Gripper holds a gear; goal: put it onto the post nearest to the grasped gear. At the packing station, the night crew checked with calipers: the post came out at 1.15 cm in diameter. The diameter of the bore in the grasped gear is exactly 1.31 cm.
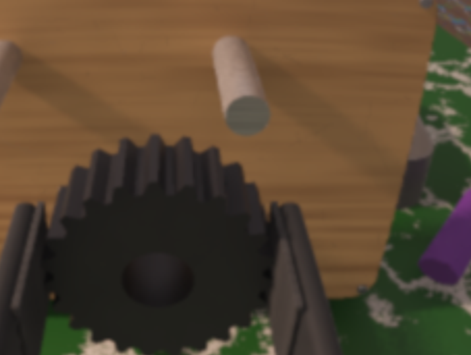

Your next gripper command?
Shift the gear 22 mm right and 1 mm closer to the camera. Then slide it straight on.
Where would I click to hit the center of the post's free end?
[247, 115]
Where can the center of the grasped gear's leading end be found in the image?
[159, 227]
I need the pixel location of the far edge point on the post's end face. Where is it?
[249, 135]
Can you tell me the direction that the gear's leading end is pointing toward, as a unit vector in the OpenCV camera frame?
[0.02, -0.61, 0.79]
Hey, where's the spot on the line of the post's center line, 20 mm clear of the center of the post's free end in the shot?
[258, 157]
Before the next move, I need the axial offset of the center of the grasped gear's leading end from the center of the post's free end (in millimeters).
40 mm
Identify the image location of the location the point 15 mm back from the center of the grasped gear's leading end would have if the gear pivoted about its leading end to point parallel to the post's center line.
[158, 278]
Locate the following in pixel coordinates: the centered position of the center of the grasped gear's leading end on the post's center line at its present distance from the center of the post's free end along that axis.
[271, 210]
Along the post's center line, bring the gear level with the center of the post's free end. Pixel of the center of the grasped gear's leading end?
[159, 129]
